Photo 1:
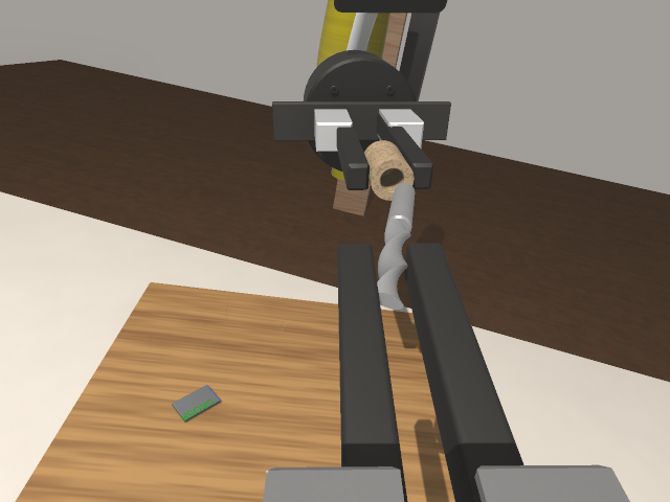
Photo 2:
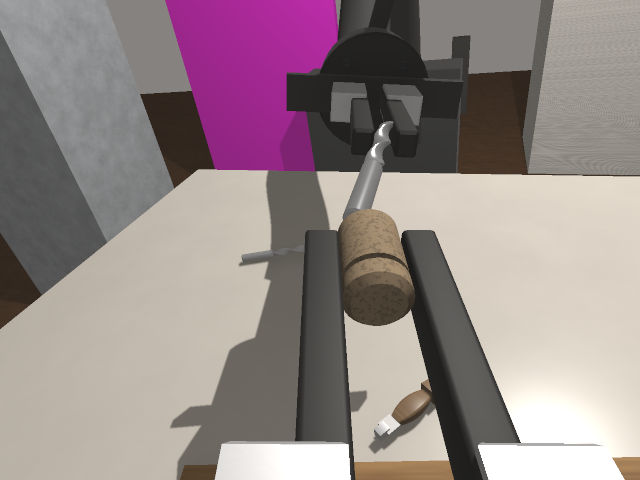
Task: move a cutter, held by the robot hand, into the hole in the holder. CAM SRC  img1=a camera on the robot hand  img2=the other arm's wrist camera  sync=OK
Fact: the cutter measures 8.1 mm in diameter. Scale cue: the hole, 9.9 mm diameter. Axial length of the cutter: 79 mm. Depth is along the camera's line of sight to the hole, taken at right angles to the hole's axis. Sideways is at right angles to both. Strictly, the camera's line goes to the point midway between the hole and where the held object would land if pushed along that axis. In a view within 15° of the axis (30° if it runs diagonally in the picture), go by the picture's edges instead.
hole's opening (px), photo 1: (392, 180)
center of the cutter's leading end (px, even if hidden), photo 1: (404, 192)
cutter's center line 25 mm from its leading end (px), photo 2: (367, 182)
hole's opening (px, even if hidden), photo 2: (367, 234)
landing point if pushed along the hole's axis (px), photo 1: (399, 183)
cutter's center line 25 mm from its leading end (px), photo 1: (400, 215)

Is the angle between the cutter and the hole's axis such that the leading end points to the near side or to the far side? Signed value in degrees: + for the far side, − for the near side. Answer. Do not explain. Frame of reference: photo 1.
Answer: 10

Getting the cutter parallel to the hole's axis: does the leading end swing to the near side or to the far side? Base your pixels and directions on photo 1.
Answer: near side

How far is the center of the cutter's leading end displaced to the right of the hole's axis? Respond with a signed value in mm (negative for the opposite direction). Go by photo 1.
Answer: 2.0

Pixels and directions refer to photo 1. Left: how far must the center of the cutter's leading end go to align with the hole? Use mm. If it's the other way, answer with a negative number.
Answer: 2.0

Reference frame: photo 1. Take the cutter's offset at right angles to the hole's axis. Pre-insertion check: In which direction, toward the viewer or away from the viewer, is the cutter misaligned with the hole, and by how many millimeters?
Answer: Away from the viewer, 2.5 mm

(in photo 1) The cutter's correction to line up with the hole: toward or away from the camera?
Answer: Toward
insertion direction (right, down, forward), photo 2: [-0.01, 0.57, -0.82]

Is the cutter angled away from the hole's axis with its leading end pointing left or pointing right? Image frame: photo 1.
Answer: right

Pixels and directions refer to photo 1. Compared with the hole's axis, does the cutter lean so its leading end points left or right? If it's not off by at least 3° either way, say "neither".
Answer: right
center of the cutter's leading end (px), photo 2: (354, 220)
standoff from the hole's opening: 10.0 mm
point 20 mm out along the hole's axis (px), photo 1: (402, 199)
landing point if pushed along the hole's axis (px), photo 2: (356, 238)
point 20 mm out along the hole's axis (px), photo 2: (361, 201)
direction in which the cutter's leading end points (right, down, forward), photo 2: [-0.26, 0.59, -0.76]

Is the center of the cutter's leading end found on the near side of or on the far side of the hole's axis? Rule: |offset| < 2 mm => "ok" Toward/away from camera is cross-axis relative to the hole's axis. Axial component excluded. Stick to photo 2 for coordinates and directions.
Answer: ok
